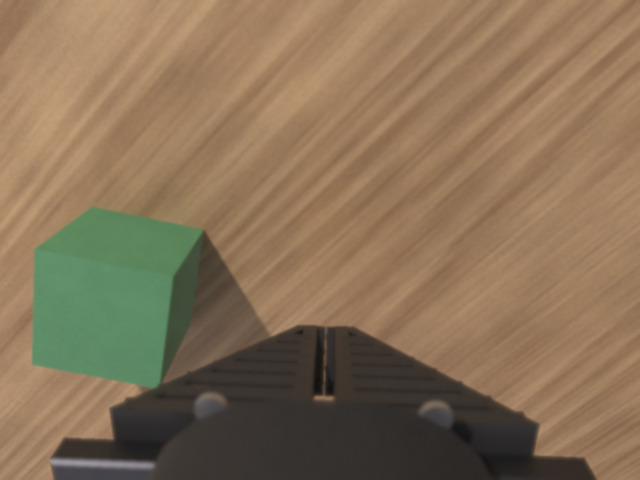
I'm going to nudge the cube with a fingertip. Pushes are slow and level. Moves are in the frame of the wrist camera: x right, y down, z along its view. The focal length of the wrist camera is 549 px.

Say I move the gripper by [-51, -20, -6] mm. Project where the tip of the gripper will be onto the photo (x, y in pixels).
[113, 254]

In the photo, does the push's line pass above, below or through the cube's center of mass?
Above it

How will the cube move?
It slides, and turns counterclockwise by about 30° (seen from above).

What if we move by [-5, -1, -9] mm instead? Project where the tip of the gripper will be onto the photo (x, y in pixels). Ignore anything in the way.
[305, 336]

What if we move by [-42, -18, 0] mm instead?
[158, 260]

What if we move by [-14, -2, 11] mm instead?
[273, 318]
